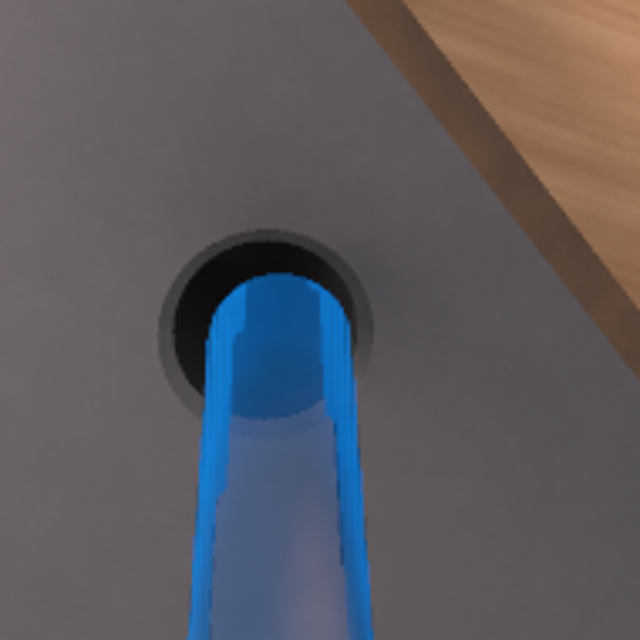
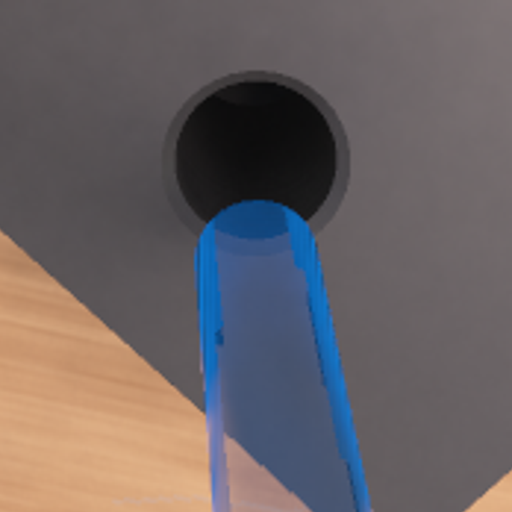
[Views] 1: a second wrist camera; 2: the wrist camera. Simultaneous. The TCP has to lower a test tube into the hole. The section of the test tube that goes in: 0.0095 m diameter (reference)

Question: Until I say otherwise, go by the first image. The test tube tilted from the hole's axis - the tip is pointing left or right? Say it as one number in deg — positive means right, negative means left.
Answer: 2
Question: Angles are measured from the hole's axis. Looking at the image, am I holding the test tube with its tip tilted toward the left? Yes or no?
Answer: No
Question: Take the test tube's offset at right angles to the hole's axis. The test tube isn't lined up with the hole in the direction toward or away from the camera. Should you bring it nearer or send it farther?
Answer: Farther
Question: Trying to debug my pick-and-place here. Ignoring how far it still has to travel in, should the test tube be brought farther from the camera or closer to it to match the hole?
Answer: Farther
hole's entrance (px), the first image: (265, 336)
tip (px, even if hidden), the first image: (279, 340)
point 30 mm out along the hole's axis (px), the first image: (281, 488)
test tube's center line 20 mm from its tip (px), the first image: (279, 444)
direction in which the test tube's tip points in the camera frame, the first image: [0.05, -0.49, 0.87]
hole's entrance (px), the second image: (255, 165)
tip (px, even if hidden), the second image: (255, 256)
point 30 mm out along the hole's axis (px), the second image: (260, 295)
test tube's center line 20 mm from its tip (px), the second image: (269, 350)
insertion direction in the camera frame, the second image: [0.01, -0.49, 0.87]
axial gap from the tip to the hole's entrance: 11.8 mm
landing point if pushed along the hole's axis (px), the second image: (254, 207)
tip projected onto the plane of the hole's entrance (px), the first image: (273, 287)
